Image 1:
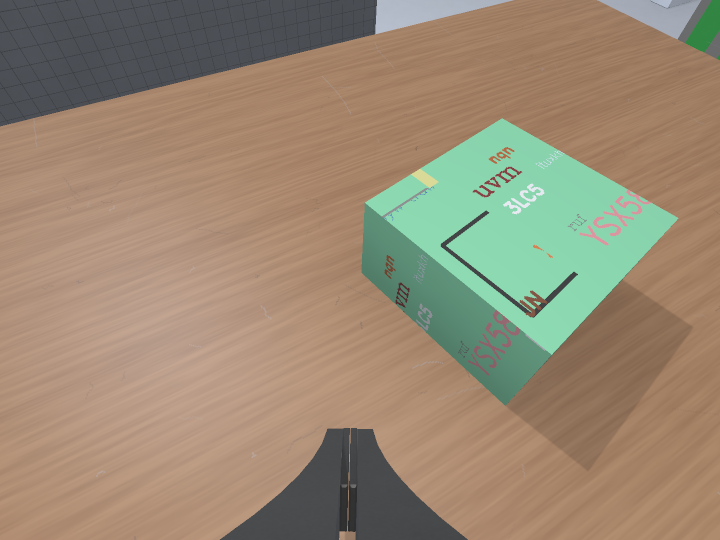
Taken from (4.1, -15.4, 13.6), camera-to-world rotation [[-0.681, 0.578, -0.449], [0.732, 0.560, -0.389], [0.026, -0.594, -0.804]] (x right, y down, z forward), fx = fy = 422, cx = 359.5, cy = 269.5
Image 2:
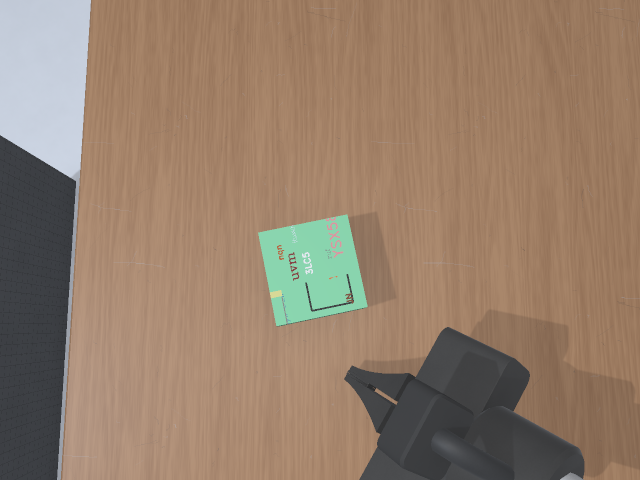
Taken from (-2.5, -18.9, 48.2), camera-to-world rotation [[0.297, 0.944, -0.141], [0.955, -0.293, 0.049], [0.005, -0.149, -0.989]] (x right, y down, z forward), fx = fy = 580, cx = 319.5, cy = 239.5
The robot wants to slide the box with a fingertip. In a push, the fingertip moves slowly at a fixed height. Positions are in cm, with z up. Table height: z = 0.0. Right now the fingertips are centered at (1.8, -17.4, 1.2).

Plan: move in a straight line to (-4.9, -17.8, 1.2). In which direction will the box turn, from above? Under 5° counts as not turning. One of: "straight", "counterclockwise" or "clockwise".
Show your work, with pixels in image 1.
The push goes from (349, 447) to (471, 293).
In image 1, it goes mostly up.
The center of mass is at (503, 248). Projected to the push's height, it's at (497, 261).
The push's line passes through the center of mass.
Pushing up, through the center of mass, slides it with almost no turn.
Answer: straight

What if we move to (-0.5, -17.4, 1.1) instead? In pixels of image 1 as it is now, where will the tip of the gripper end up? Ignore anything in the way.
(401, 389)
